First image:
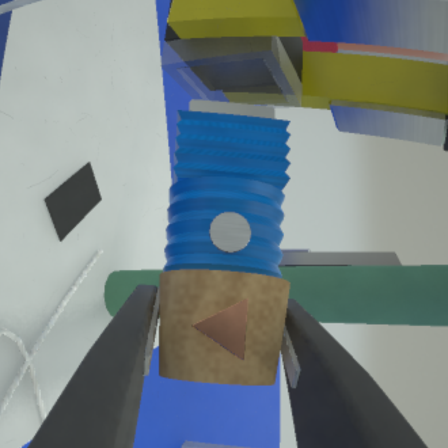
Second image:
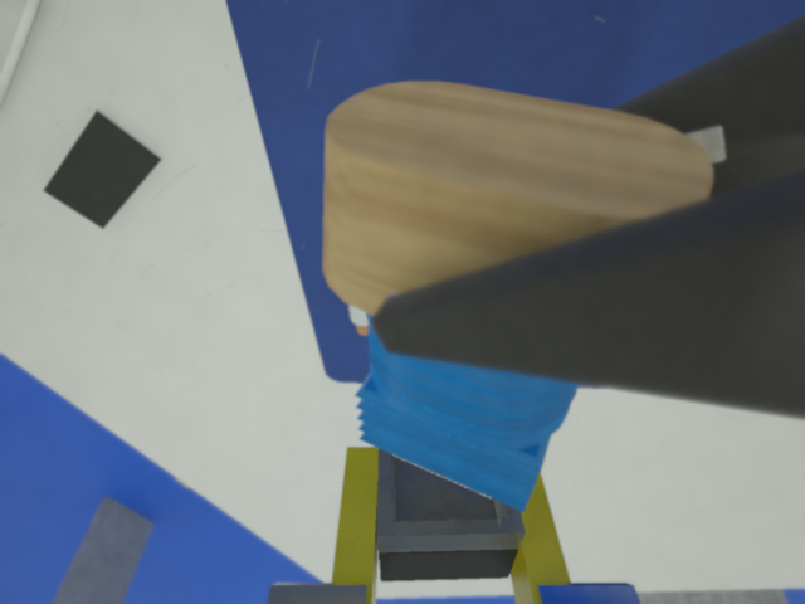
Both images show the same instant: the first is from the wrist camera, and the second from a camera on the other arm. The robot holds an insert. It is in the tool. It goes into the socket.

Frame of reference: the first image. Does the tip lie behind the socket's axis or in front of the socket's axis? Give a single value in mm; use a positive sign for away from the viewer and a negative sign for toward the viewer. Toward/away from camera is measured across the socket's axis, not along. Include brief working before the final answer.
The first image: tip at [228, 120], socket at [234, 85]
The second image: tip at [458, 436], socket at [444, 467]
Let g be the gap along the axis, d the offset away from the first image's camera, and s the offset to the right in the first image
s ≈ -0.9 mm
In the first image it looks 9.2 mm out along the axis: 0.87 g + 0.5 d = 9.2
In the second image it looks 2.2 mm across the axis (right is positive): -0.98 d - 0.21 s = 2.2
Solving: g = 11.8 mm, d = -2.1 mm
So: -2.1
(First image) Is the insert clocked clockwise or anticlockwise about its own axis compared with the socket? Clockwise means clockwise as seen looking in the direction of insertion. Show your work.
Across its tip, its midline runs from [190, 117] to [265, 123]
Matched to the socket, that would run from [194, 124] to [264, 116]
So it's rolled about 27° clockwise
So: clockwise
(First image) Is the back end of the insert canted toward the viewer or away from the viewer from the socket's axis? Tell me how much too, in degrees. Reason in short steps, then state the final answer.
If it were straight, the insert would be seen about 64° from end-on
It's seen about 63° from end-on
Its back end leans 64 - 63 = 1° toward the viewer, so its tip points away from the viewer
So: toward, 1°
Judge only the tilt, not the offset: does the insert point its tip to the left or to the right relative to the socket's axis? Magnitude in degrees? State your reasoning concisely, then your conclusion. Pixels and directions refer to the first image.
Tip at [228, 120]
50 mm back along its center line: [218, 314]
If it were straight, that would be at [208, 313]
The difference has a component of 9.6 px to the right
At about 4.21 px/mm, that's 9.6 / 4.21 = 2.3 mm
Its back end leans asin(2.3 / 50) = 3° that way, so its tip points to the left
So: left, 3°
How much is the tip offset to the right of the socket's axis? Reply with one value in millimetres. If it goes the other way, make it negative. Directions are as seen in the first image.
-0.9
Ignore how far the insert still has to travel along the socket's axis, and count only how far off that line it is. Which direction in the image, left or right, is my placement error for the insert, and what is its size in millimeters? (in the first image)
Left, 0.9 mm
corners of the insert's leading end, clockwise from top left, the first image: [191, 99], [272, 106], [259, 138], [189, 132]
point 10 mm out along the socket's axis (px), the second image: [447, 441]
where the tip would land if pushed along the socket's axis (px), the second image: [454, 467]
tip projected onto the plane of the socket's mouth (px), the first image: [231, 81]
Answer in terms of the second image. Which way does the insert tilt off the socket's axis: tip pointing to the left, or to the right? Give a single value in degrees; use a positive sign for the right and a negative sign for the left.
-1
